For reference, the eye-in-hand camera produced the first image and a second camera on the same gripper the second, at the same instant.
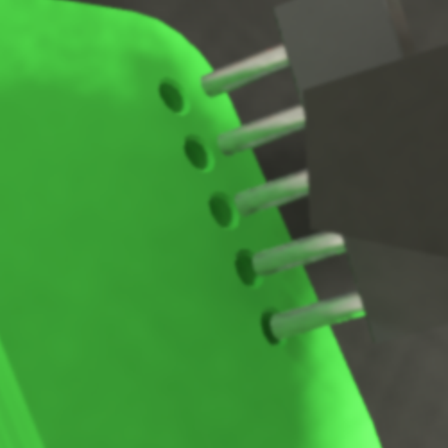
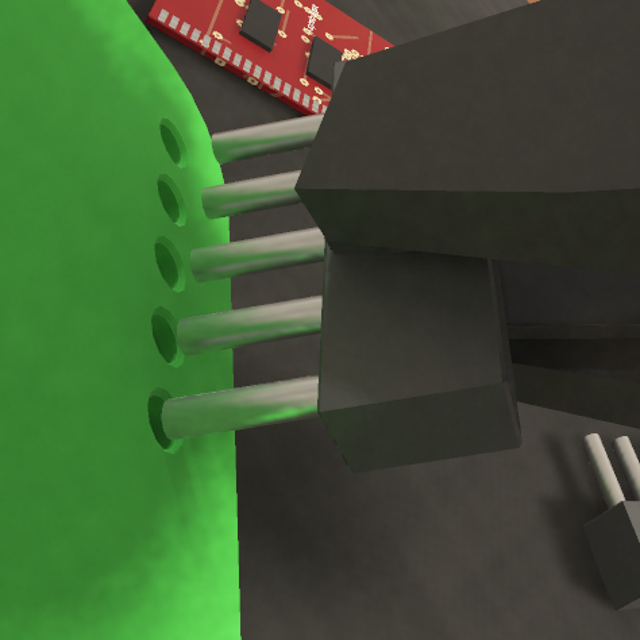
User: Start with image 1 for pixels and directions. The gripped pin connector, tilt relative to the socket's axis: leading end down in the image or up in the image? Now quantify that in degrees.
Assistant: Up, 7 degrees
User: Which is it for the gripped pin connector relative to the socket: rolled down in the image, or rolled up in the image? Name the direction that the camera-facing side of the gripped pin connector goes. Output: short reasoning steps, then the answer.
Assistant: Across its leading end, its midline runs from (204, 75) to (280, 338)
Matched to the socket, that would run from (199, 74) to (284, 335)
So it's rolled about 4° up in the image
=> Up
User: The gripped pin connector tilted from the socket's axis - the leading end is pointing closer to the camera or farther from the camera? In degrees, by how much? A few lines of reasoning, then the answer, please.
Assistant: If it were straight, the gripped pin connector would be seen about 56° from end-on
It's seen about 62° from end-on
Its back end leans 62 - 56 = 6° farther from the camera, so its leading end points closer to the camera
=> Closer, 6 degrees
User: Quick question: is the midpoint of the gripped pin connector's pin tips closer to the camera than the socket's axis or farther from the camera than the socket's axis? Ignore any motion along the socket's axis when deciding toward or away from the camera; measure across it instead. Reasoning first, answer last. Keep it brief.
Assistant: Image 1: leading end at (242, 204), socket at (224, 210)
Image 2: leading end at (197, 265), socket at (170, 264)
Let g be the gap along the axis, d the offset away from image 1's camera, and s the offset downward in image 1
s ≈ 0.4 mm
In image 1 it looks 2.2 mm out along the axis: 0.81 g + 0.58 d = 2.2
In image 2 it looks 0.9 mm across the axis (down is positive): 0.61 d + 0.79 s = 0.9
Solving: g = 2.0 mm, d = 1.0 mm
=> Farther
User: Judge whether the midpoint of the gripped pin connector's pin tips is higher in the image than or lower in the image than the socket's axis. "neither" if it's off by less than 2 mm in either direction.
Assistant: neither
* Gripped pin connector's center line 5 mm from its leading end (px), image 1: (276, 192)
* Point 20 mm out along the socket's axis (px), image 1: (354, 145)
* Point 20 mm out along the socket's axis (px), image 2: (379, 191)
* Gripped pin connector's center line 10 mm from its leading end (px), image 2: (304, 247)
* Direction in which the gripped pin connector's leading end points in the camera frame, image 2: [-0.98, 0.17, 0.08]
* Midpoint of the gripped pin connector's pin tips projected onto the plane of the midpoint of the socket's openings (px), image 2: (177, 272)
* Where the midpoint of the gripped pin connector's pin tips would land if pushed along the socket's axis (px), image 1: (230, 210)
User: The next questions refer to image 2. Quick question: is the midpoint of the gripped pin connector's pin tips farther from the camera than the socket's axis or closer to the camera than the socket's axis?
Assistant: Farther
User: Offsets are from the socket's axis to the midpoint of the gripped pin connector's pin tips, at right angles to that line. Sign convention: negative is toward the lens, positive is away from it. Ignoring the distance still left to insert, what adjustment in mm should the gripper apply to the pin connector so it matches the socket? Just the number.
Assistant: -0.6
